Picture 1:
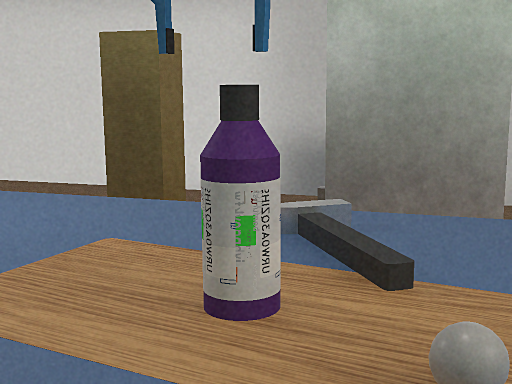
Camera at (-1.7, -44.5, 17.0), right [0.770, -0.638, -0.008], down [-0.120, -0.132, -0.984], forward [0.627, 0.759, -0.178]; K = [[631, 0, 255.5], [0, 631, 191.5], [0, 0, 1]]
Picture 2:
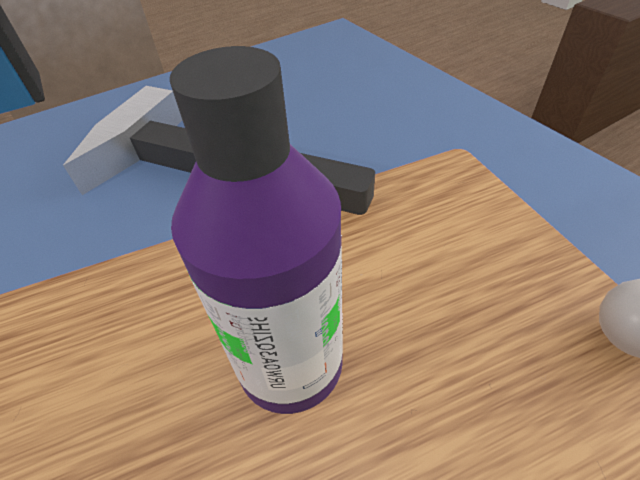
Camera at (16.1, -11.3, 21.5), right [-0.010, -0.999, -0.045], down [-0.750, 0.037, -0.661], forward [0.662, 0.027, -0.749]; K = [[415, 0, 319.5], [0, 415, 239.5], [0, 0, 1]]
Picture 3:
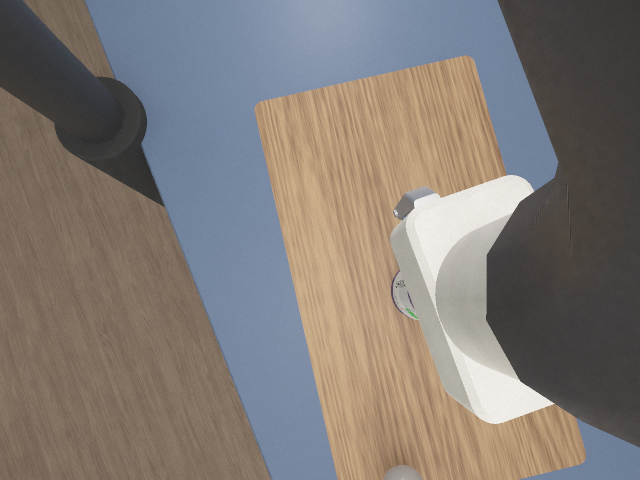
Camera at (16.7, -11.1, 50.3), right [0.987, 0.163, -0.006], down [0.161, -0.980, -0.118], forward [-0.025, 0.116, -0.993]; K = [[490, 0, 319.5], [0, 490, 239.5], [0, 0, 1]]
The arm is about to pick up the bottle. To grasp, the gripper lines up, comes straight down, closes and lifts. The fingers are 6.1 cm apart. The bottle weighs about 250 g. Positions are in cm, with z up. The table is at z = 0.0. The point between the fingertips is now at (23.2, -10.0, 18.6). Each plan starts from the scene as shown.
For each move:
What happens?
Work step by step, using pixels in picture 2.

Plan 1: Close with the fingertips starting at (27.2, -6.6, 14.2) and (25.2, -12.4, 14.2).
Open fingertips: (175, 134) and (367, 165)
Their height above the table: 14.2 cm
Way in: clear.
The fingers overlap it by 2.4 cm from their tips.
Width at the pads: 2.8 cm
Once gripped, the pads press on it head-on.
Weight: about 250 g
Center of mass: (274, 288), 0.1 cm horizontally from the middle of where it's gripped
The pads can hold that.
Answer: It's held firmly, and lifts cleanly.

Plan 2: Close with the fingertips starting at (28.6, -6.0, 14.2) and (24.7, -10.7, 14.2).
Open fingertips: (168, 109) and (307, 180)
Their height above the table: 14.2 cm
Way in: clear.
The fingers overlap it by 2.4 cm from their tips.
Width at the pads: 2.7 cm
Once gripped, the pads press on it head-on.
Weight: about 250 g
Center of mass: (274, 288), 0.0 cm horizontally from the middle of where it's gripped
The pads can hold that.
Answer: It's held firmly, and lifts cleanly.
